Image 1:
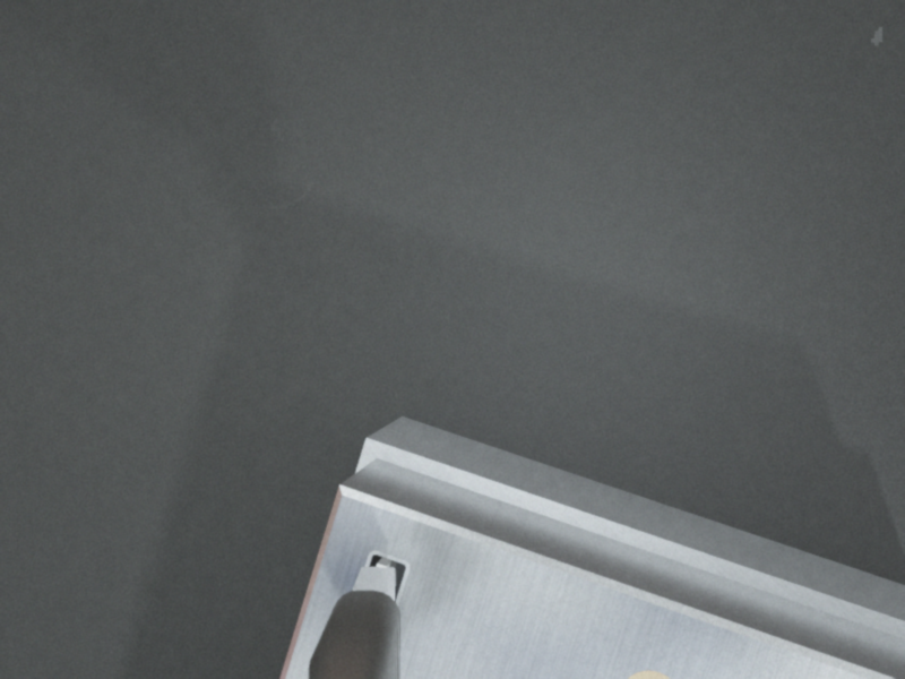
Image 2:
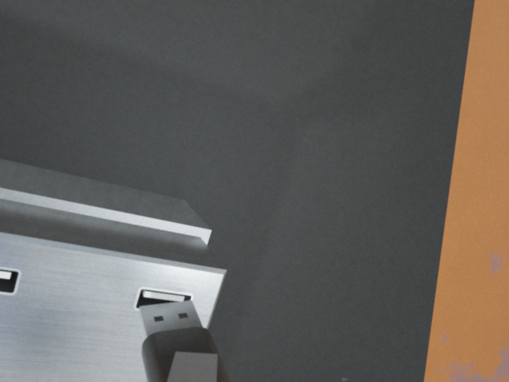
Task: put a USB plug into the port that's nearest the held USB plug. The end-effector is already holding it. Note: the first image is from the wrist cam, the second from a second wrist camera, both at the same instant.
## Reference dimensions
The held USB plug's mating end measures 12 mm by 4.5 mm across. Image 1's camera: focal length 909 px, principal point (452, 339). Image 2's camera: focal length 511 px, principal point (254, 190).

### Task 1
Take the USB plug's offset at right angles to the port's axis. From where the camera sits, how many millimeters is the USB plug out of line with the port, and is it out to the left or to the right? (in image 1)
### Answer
1 mm, to the right

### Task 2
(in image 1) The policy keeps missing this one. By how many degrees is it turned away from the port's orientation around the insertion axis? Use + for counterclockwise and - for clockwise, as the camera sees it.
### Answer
16°

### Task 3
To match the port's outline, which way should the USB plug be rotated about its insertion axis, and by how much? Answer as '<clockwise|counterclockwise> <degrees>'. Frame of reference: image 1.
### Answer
clockwise 16

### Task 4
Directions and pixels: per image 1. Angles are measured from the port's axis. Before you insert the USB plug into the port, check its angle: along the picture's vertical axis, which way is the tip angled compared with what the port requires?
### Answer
Up

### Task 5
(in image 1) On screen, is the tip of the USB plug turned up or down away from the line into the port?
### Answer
up

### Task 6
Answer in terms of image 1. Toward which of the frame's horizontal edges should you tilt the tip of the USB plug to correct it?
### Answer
Toward the bottom edge

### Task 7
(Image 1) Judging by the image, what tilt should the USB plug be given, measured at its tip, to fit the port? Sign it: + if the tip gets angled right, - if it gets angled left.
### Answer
6°
